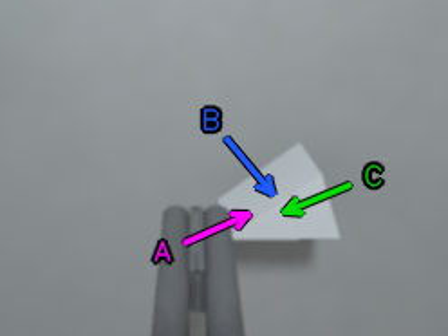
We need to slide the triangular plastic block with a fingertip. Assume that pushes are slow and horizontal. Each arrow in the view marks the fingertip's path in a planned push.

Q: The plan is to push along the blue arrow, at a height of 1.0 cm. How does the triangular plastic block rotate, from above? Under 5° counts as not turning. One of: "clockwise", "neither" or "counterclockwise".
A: counterclockwise
